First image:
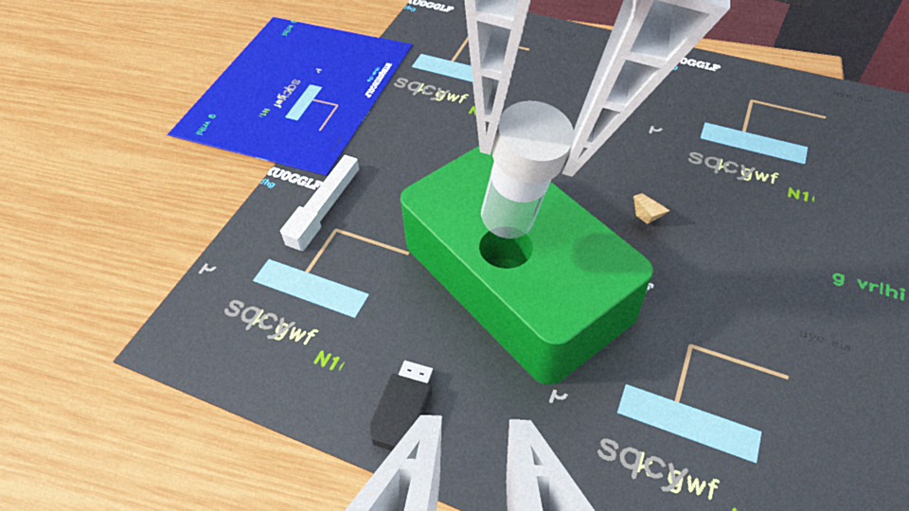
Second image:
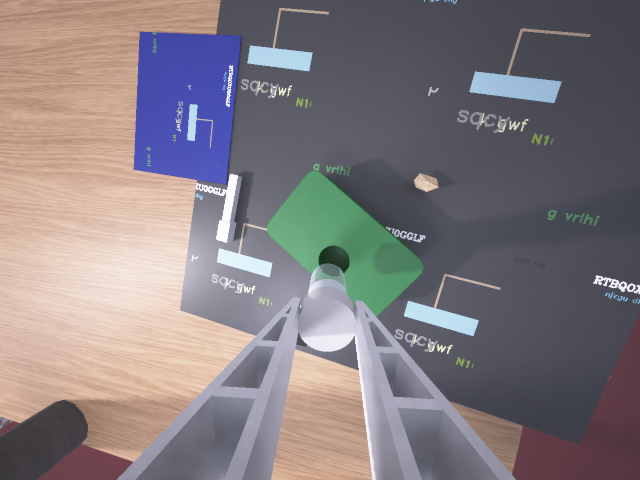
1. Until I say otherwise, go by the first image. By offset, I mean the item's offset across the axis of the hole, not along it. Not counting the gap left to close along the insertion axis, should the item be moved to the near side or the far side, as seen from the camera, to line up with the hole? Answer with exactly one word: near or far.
far
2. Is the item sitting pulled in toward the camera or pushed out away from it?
Pulled in toward the camera, 6.5 mm.
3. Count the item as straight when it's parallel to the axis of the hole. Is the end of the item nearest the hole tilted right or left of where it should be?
left
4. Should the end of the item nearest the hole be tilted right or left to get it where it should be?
right
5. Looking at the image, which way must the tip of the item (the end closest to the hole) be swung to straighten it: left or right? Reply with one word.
right
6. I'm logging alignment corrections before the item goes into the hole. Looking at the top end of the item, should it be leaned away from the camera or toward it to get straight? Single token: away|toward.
away
